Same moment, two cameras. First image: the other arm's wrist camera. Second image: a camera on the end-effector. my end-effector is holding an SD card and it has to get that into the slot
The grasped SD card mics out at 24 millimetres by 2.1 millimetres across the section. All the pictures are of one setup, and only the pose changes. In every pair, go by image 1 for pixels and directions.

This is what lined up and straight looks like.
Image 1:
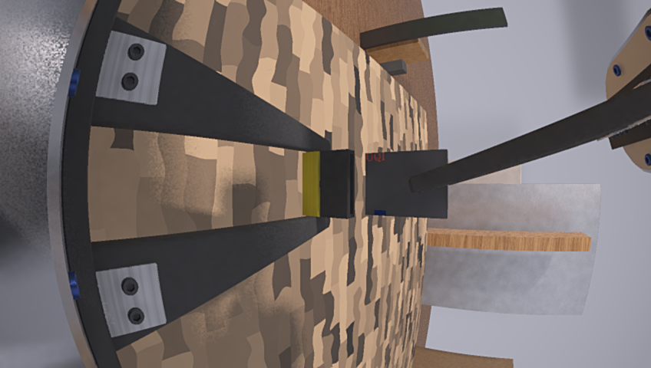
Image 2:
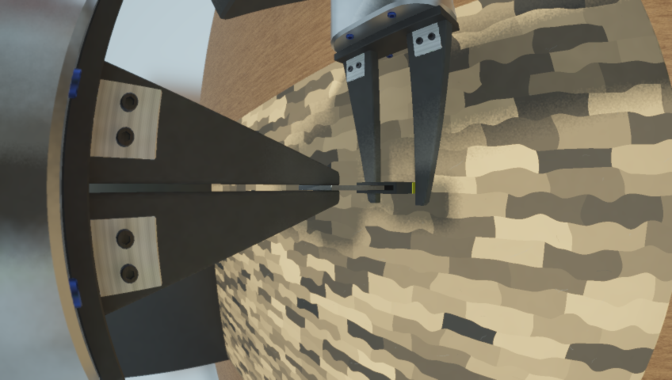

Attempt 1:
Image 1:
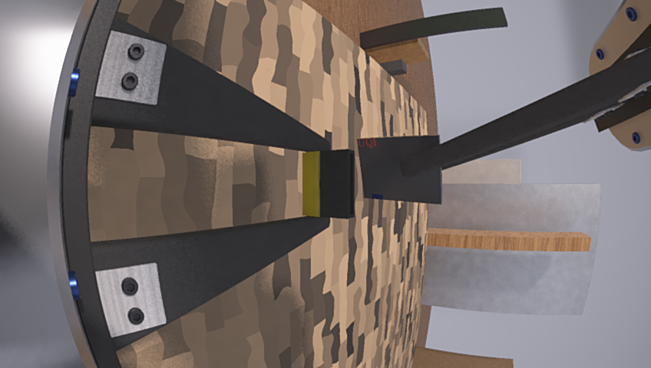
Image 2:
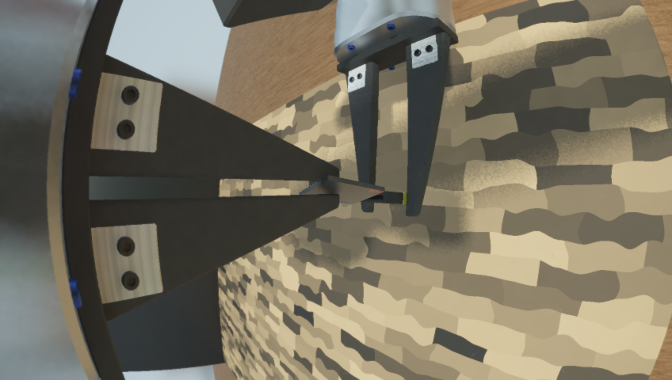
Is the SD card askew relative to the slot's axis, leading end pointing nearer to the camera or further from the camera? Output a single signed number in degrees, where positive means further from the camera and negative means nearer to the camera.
5

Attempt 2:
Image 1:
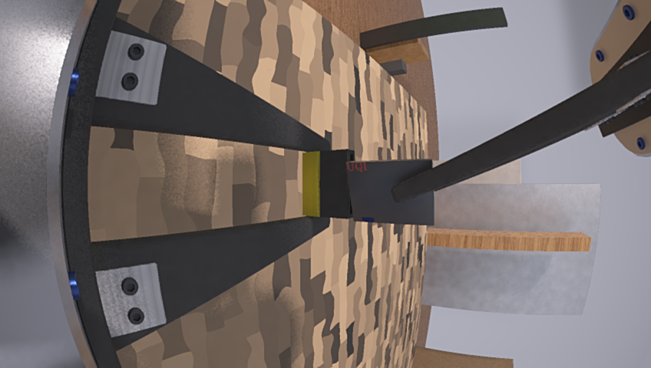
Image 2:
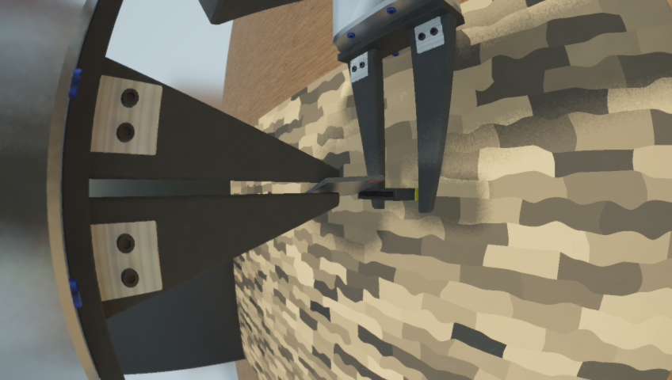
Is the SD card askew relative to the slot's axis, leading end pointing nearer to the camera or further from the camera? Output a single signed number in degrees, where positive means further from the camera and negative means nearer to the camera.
-4
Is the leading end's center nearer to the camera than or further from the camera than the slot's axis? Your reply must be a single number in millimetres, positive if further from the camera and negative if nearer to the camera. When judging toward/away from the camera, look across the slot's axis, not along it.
-4.1

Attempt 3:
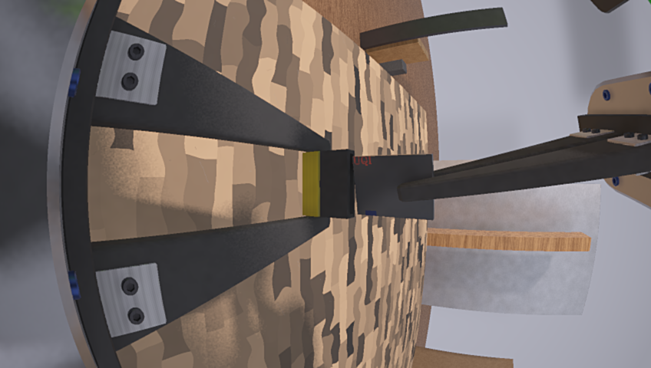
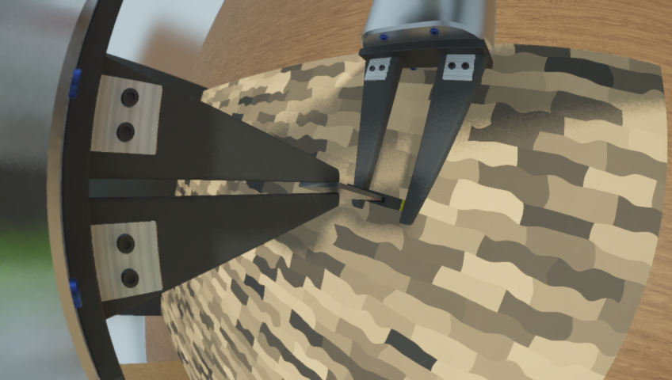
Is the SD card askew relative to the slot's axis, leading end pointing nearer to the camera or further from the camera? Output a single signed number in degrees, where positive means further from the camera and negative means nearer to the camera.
1
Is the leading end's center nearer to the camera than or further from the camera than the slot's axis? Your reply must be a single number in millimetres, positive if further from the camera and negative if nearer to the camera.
1.9

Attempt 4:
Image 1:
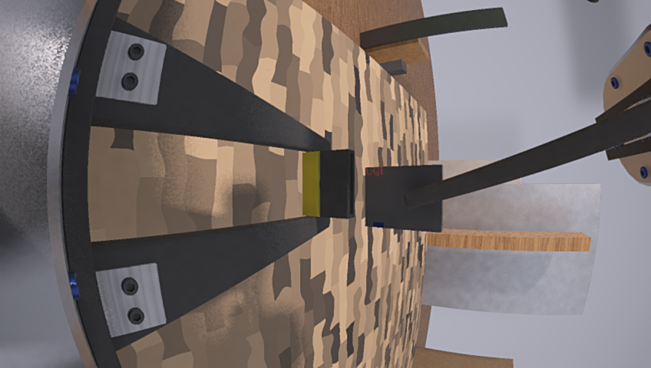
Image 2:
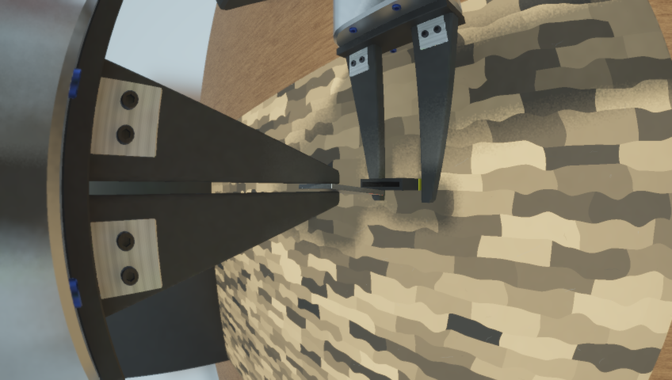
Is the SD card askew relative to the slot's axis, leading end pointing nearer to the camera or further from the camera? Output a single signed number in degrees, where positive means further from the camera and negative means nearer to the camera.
5
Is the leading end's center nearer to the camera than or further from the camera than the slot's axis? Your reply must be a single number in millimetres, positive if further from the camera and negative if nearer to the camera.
4.2
